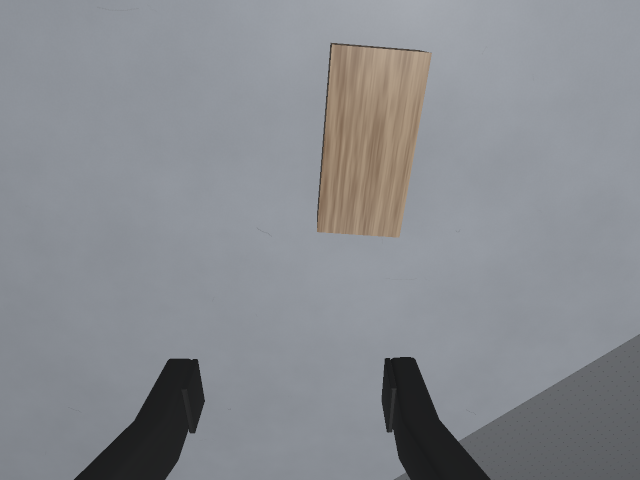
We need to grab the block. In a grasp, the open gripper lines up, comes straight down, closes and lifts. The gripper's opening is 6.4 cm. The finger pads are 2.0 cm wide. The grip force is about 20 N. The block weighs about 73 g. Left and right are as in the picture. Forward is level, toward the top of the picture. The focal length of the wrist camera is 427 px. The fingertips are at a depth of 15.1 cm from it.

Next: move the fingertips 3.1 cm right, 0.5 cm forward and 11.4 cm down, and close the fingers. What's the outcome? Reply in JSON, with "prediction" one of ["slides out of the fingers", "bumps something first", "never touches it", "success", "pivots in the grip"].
{"prediction": "success"}
